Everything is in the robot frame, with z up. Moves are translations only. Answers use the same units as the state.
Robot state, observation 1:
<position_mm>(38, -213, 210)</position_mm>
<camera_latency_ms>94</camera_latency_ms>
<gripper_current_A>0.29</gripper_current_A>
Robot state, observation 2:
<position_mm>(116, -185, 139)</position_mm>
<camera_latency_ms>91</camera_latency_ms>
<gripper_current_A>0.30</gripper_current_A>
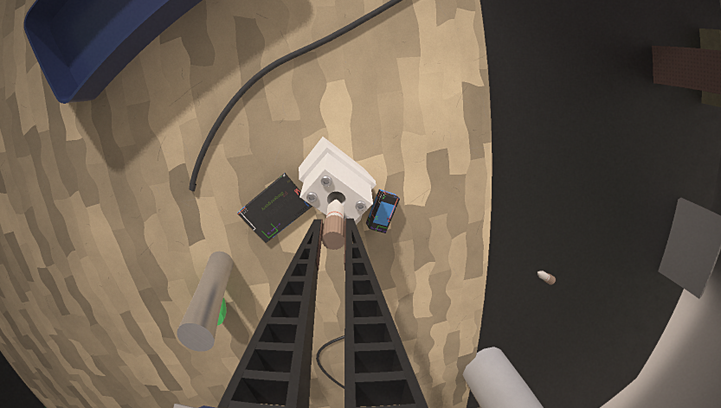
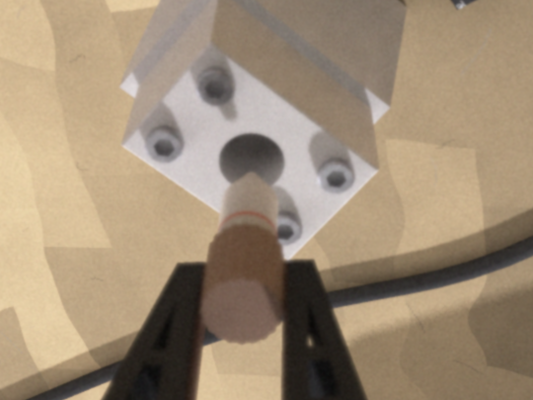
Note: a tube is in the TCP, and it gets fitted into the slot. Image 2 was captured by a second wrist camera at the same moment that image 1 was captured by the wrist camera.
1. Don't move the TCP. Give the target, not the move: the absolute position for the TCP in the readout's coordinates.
(116, -185, 139)
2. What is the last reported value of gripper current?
0.30 A
